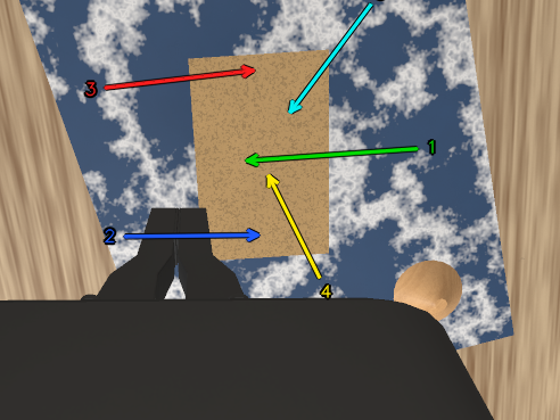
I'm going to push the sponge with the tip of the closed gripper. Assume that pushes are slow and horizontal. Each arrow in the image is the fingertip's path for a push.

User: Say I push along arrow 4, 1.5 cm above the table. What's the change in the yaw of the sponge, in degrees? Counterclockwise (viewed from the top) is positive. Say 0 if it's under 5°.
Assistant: 0
